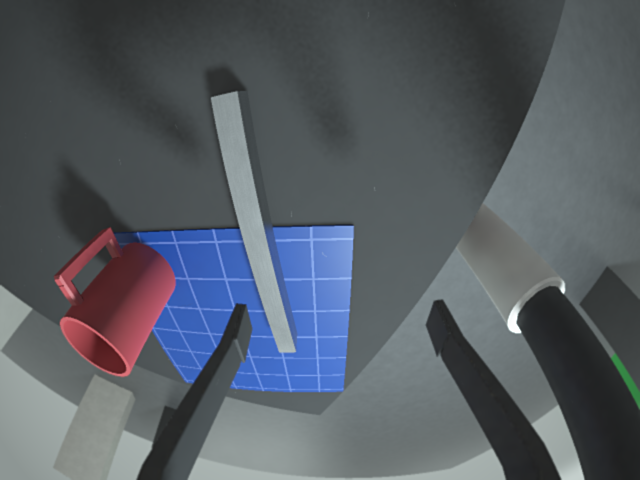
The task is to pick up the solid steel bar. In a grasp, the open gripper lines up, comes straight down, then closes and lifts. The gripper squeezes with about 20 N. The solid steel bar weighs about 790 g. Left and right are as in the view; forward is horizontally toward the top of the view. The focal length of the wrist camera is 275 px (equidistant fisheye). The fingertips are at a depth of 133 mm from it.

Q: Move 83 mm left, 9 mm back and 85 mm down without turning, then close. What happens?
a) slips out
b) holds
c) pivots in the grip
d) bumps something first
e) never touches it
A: b

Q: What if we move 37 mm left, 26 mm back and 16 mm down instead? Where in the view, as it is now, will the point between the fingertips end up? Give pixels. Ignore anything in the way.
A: [276, 326]

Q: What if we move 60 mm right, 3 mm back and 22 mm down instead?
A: [437, 290]

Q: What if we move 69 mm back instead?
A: [335, 384]

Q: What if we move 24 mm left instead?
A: [292, 317]

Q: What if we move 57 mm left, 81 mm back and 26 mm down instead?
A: [260, 361]

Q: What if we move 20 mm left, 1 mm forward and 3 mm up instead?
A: [300, 321]

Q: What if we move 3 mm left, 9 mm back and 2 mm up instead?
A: [335, 332]

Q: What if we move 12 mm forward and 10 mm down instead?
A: [341, 286]
